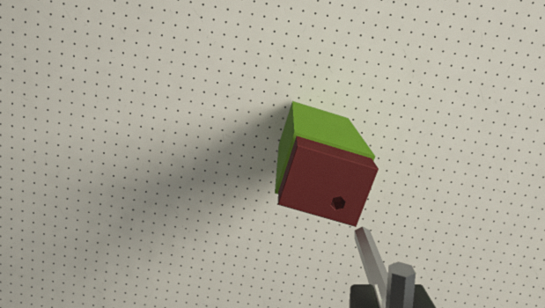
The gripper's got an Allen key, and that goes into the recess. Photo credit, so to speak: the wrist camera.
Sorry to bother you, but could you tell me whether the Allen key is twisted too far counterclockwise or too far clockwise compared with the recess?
Counterclockwise
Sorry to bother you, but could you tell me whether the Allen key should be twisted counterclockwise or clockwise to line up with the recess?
Clockwise
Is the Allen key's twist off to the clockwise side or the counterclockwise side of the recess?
counterclockwise
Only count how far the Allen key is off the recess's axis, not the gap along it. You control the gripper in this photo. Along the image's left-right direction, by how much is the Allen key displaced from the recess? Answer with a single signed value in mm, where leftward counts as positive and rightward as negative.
-6.5 mm
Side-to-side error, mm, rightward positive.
6.5 mm
